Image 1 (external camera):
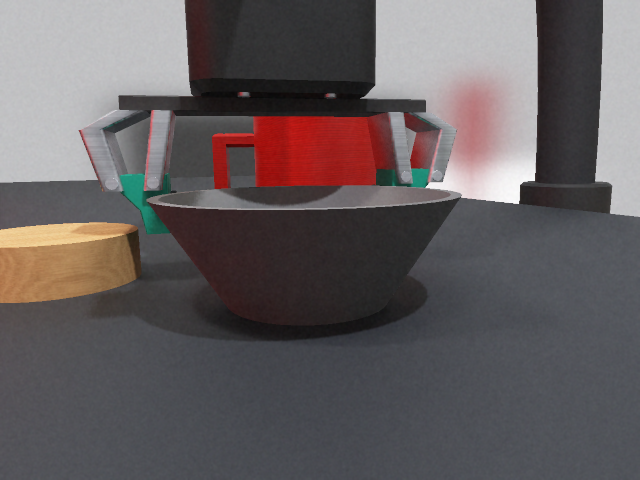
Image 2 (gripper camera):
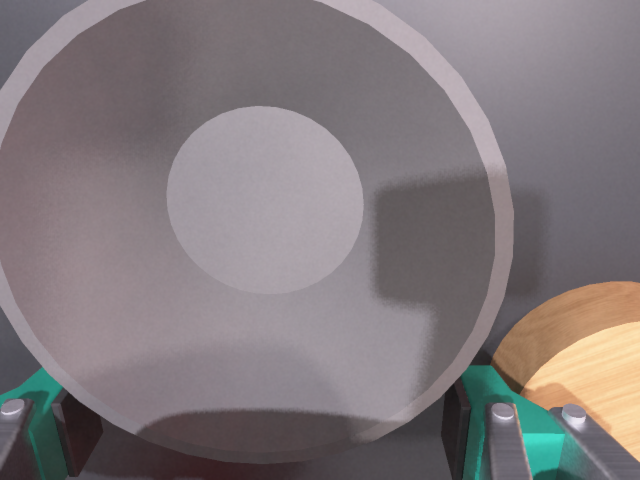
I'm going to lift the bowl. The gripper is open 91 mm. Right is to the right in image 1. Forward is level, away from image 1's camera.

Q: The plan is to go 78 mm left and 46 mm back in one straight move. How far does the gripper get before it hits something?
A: About 9 mm
